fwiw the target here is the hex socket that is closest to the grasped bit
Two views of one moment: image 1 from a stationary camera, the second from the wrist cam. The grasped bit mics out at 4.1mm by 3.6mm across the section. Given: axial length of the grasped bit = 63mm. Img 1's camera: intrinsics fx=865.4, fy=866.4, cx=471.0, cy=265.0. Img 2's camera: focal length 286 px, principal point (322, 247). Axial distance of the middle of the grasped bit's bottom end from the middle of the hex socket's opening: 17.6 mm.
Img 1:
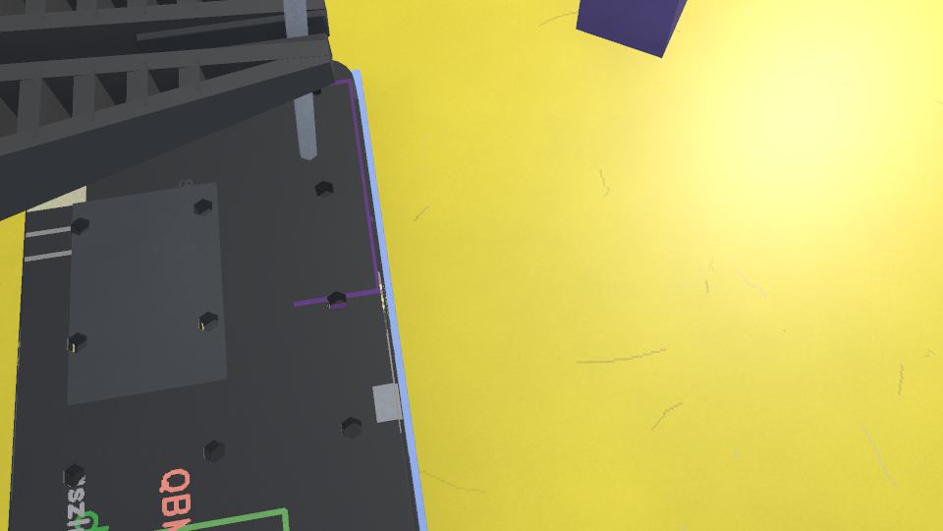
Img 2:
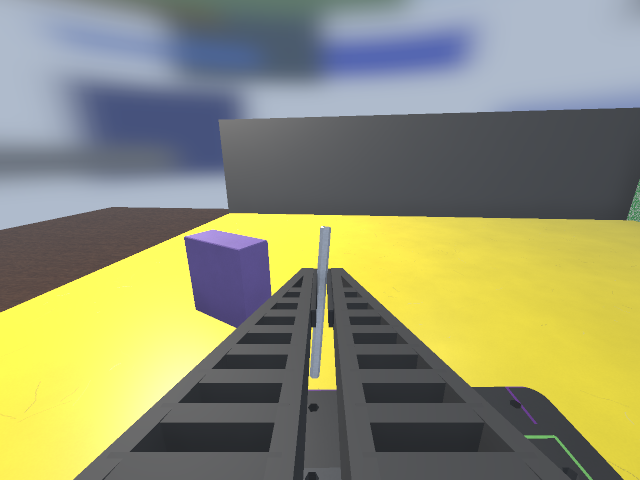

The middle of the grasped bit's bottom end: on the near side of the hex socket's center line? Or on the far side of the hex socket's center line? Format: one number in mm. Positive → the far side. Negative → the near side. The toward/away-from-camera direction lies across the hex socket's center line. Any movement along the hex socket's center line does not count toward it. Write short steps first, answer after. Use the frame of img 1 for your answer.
Img 1: lower end at (308, 152), hex socket at (323, 189)
Img 2: lower end at (314, 376), hex socket at (313, 407)
Let g be the gap along the axis, d the offset away from img 1's camera, and s the offset to the right in img 1
s ≈ -0.9 mm
In img 1 it looks 8.7 mm out along the axis: 0.53 g + 0.85 d = 8.7
In img 2 it looks 11.4 mm out along the axis: 0.68 g - 0.09 d + 0.73 s = 11.4
Solving: g = 17.6 mm, d = -0.8 mm
Final answer: -0.8
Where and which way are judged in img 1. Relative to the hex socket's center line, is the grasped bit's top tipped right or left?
Right
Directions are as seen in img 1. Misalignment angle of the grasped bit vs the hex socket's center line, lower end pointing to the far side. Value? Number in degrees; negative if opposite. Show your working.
If it were straight, the grasped bit would be seen about 34° from end-on
It's seen about 29° from end-on
Its top leans 34 - 29 = 5° to the near side, so its lower end points to the far side
Final answer: +5
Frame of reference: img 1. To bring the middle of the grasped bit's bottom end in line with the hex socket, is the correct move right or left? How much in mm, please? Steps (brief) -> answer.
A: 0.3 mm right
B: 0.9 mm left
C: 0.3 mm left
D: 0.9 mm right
Lower end at (308, 152), hex socket at (323, 189)
Gap along the axis ≈ 17.6 mm
Pushed straight in, it lands at (321, 192)
Its miss has a component of 3.7 px left
Scale that way ≈ 4.17 px/mm
Offset = 3.7 / 4.17 = 0.9 mm
Final answer: D
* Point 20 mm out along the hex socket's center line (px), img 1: (309, 143)
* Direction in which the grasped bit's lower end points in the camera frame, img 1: [-0.13, 0.37, 0.92]
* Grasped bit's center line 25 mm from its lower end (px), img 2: (318, 320)
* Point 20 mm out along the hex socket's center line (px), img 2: (312, 370)
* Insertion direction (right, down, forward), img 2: [0.01, 0.95, 0.31]
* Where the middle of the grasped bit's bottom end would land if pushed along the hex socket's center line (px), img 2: (315, 408)
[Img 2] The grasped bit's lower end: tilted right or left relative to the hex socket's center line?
Left
